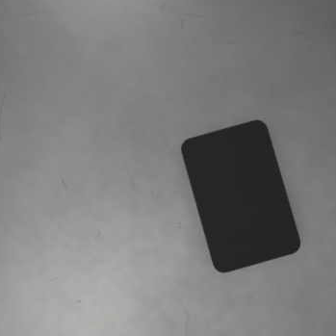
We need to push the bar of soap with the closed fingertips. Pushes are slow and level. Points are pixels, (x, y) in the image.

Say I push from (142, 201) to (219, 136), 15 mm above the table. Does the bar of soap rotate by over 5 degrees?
Yes.
